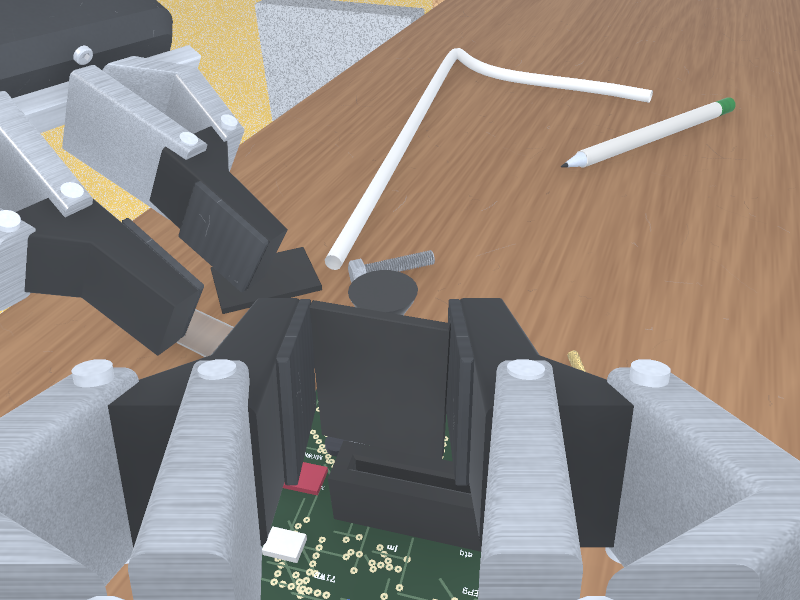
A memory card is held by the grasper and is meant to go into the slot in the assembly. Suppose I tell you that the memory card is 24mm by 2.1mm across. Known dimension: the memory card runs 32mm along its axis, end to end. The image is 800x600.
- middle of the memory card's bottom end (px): [382, 444]
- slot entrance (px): [411, 474]
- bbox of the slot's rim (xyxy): [351, 457, 474, 491]
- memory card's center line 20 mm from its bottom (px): [380, 368]
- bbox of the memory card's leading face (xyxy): [321, 427, 443, 461]
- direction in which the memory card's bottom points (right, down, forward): [0.00, 0.80, 0.60]
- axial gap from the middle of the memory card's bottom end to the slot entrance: 6.5 mm
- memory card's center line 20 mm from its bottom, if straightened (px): [377, 369]
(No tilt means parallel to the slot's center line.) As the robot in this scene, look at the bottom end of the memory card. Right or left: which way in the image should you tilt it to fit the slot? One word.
right
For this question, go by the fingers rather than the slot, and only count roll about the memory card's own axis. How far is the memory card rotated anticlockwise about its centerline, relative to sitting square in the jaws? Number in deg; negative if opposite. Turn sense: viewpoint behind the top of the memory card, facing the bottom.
-15.2
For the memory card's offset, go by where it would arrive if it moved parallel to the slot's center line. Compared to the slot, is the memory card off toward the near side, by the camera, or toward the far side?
Toward the far side, 2.4 mm.
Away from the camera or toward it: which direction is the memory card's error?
Away from the camera.
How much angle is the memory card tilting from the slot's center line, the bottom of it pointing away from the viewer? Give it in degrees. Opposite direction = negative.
-1.2
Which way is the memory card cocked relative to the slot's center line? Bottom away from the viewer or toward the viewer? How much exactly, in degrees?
1.2 degrees toward
